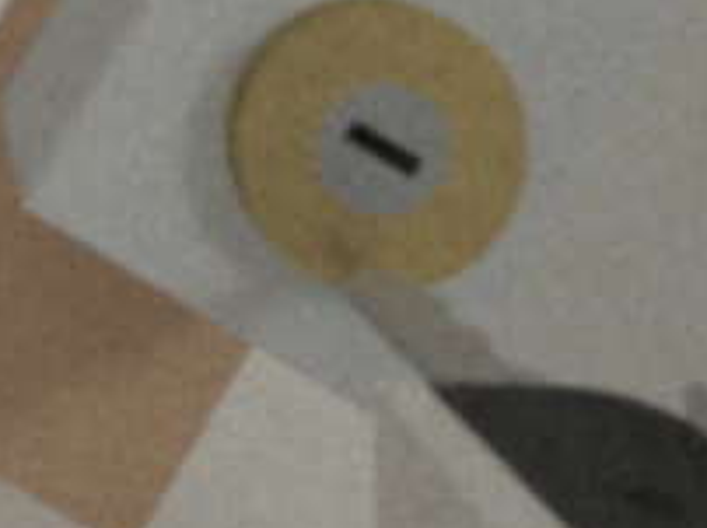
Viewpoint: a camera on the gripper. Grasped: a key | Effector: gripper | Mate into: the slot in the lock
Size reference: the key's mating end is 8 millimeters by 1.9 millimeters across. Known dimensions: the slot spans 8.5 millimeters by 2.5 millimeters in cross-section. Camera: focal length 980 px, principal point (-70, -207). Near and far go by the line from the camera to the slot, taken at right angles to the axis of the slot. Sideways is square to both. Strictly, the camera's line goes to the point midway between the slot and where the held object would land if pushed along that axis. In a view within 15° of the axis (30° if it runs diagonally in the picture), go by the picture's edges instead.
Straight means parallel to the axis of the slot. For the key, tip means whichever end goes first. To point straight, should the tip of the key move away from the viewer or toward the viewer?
toward
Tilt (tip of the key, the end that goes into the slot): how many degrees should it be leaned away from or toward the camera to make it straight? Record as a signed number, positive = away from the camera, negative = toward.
-8°
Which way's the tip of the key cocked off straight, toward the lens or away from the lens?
Away
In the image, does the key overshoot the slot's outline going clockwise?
No.
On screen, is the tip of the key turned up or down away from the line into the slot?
down
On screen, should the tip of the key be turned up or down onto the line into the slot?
up
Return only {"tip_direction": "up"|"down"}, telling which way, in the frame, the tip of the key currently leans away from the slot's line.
{"tip_direction": "down"}
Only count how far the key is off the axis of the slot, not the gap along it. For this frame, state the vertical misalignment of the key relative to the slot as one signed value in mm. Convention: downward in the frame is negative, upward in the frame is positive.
-10.5 mm
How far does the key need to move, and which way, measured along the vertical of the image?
10.5 mm toward the top
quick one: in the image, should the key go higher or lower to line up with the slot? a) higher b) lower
a
